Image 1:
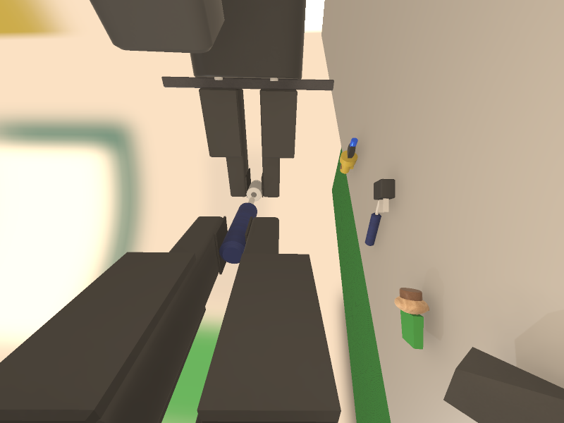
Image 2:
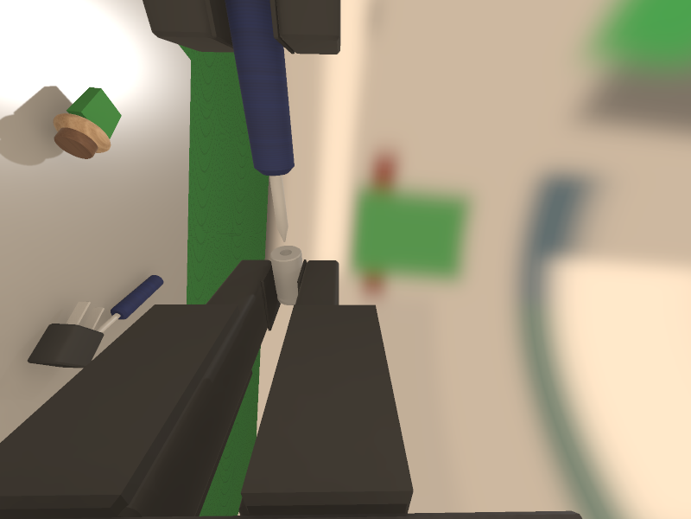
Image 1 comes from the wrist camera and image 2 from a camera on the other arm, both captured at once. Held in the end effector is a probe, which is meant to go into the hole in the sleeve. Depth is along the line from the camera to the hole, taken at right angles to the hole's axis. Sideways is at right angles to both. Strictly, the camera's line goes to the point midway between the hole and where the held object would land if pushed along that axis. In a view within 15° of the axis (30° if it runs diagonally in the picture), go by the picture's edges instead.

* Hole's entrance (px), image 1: (253, 194)
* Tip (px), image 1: (253, 196)
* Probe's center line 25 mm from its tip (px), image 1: (248, 209)
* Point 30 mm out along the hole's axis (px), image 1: (248, 209)
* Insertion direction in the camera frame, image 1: [0.00, -0.42, 0.91]
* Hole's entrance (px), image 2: (285, 252)
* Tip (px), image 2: (284, 241)
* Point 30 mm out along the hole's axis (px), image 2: (275, 174)
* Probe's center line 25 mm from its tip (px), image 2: (275, 175)
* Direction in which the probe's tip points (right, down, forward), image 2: [-0.01, 0.84, 0.54]
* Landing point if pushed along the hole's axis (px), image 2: (285, 252)
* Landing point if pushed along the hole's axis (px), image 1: (253, 194)
